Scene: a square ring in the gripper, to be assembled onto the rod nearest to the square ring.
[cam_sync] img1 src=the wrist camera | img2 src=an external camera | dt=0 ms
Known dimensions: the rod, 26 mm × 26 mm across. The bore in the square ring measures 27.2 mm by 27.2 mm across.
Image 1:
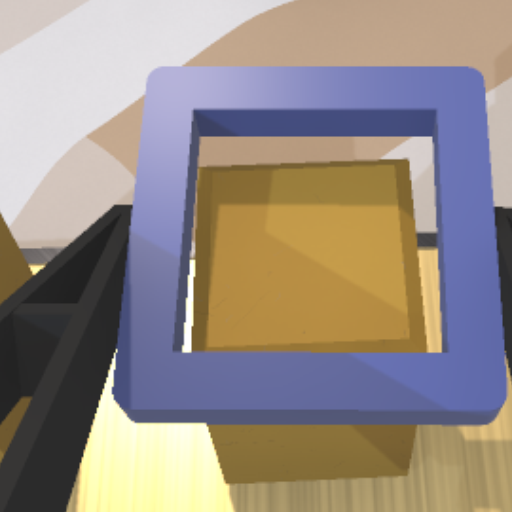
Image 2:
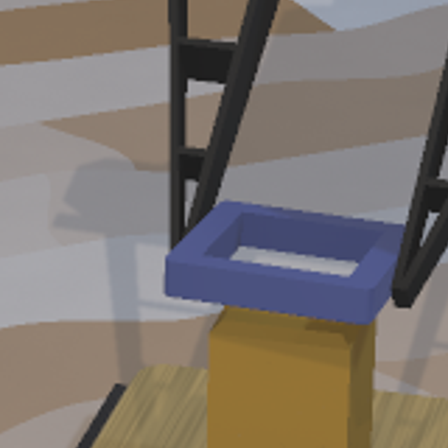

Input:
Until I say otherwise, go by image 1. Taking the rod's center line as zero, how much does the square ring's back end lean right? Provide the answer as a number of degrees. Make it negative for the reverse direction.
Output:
-1
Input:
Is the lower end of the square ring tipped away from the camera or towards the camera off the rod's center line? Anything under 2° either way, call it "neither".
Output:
away
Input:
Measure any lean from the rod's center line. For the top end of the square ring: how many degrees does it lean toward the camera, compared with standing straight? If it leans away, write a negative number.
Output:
+6°
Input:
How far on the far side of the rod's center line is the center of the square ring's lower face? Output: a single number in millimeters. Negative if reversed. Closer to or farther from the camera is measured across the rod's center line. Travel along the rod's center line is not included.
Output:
-1.5
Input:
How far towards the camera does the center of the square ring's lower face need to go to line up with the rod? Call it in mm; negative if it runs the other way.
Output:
-1.5
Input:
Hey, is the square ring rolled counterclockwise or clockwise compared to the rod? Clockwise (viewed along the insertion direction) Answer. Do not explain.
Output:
clockwise
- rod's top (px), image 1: [306, 250]
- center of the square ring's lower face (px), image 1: [314, 246]
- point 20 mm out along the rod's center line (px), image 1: [301, 159]
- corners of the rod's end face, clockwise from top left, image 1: [212, 171], [394, 164], [410, 338], [207, 347]
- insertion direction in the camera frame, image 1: [0.00, 0.59, 0.81]
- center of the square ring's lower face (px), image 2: [292, 278]
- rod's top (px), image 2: [295, 301]
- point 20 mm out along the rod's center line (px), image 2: [298, 200]
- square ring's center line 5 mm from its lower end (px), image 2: [293, 252]
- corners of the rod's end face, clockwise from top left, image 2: [249, 271], [365, 284], [342, 334], [222, 319]
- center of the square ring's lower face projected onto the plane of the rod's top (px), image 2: [291, 298]
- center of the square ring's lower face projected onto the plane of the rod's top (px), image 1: [315, 262]
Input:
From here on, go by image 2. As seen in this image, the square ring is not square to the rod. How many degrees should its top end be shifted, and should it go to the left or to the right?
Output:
2 degrees, to the left
